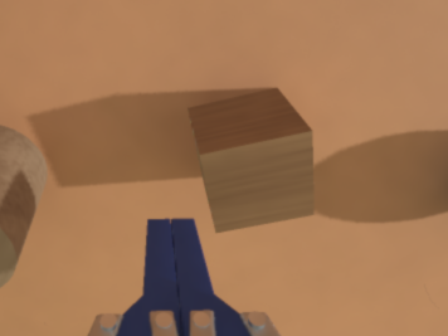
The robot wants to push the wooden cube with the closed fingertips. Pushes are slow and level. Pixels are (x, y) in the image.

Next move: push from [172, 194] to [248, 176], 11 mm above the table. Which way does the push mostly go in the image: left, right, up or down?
right

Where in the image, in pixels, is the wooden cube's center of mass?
[247, 158]

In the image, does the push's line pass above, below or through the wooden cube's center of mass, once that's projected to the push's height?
Below it

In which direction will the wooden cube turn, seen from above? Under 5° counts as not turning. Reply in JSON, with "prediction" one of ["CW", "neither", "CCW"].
{"prediction": "CCW"}
